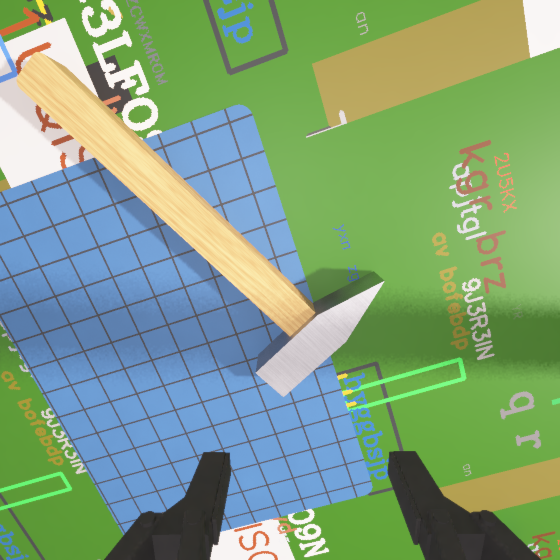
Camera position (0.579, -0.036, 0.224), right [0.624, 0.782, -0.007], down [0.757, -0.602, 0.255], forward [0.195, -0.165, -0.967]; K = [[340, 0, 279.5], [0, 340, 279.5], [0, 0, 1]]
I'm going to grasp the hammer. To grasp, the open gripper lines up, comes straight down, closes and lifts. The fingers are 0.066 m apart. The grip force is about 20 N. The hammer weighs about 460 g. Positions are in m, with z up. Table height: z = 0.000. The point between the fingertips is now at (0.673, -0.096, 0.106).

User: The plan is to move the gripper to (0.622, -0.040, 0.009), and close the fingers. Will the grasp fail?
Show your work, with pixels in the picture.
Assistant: Open fingertips: (266, 249) and (370, 248)
Their height above the table: 0.009 m
Way in: a finger hits the hammer at (260, 260).
Answer: Yes.

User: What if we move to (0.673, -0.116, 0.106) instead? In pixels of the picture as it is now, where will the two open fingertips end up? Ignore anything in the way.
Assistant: (194, 487) and (348, 486)

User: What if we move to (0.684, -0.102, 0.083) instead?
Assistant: (241, 449) and (375, 448)

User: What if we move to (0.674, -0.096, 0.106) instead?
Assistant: (232, 464) and (389, 463)

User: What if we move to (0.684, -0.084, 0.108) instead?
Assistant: (269, 469) and (429, 469)
